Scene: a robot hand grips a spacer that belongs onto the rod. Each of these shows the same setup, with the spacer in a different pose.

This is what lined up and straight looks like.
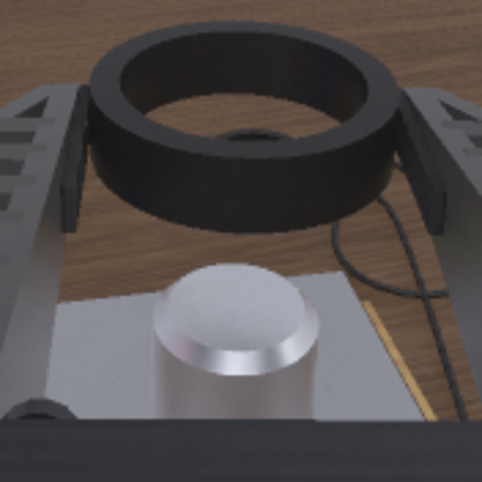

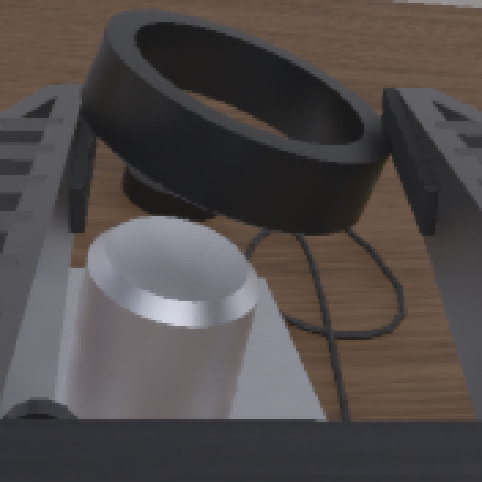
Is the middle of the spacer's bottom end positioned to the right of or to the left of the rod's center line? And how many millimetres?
2.5 mm right
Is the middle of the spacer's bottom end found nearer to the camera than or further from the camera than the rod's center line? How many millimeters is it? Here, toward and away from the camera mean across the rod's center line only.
4.9 mm further
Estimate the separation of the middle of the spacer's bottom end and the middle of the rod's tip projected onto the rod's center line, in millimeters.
14.0
